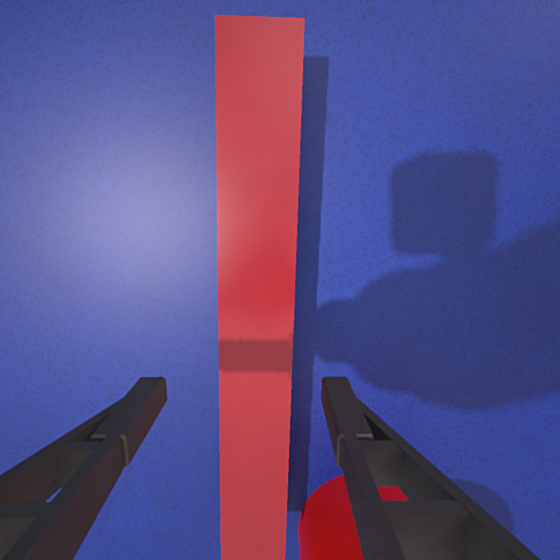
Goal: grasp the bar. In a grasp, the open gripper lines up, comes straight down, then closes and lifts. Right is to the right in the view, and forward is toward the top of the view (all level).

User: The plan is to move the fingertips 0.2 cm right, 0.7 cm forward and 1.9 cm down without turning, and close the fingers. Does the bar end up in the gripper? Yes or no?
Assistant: No

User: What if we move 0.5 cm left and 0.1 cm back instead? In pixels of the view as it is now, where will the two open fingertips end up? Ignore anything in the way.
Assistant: (151, 392) and (304, 392)

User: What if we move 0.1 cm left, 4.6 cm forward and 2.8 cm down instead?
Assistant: (180, 235) and (310, 236)

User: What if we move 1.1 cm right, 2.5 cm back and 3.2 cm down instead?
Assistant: (222, 403) and (335, 403)

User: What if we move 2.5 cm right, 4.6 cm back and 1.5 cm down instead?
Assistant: (252, 476) and (375, 476)

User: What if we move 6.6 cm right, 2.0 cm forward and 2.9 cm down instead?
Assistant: (359, 303) and (482, 303)

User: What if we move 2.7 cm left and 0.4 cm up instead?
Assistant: (70, 396) and (232, 396)

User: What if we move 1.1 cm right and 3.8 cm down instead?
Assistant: (223, 342) and (335, 342)
